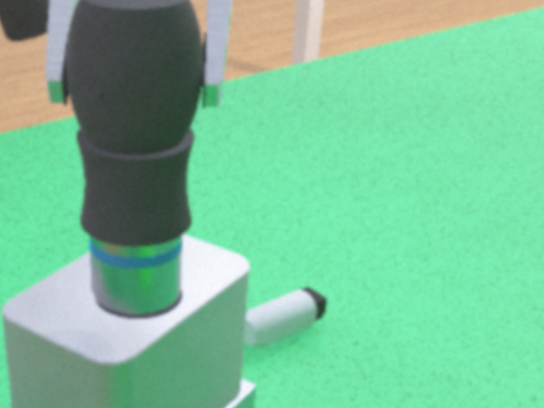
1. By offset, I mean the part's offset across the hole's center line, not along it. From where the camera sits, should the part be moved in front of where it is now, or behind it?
behind
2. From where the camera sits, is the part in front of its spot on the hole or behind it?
in front
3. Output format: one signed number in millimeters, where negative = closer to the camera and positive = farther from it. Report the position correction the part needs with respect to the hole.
15.0
